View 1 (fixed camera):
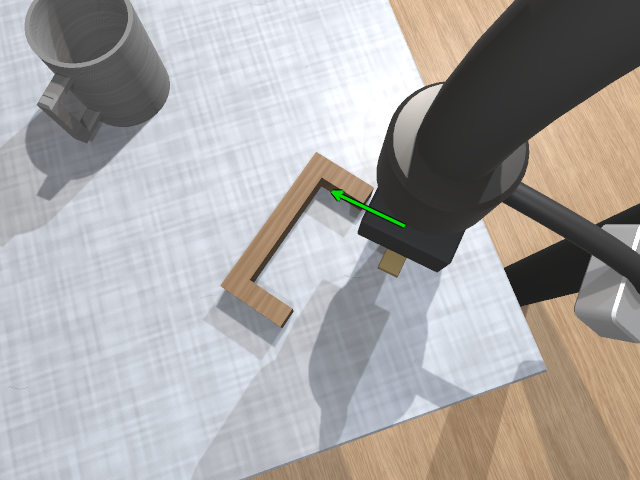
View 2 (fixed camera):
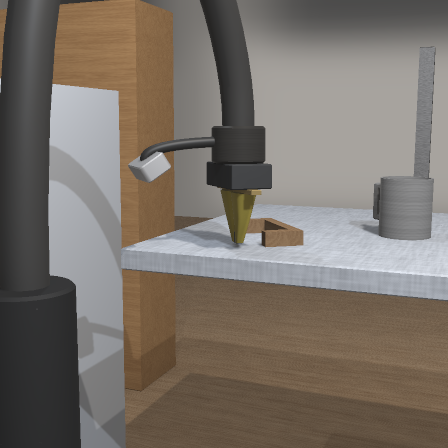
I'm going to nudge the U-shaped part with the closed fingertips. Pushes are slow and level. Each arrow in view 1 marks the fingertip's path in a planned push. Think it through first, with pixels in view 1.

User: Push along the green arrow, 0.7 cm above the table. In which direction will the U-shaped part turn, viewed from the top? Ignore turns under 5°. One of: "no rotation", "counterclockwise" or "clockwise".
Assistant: Center of mass: (289, 232)
Path: (403, 225) to (333, 192)
Looking along the push, its line passes 4.8 cm right of the center of mass.
Pushing on the right turns it counterclockwise.
Answer: counterclockwise
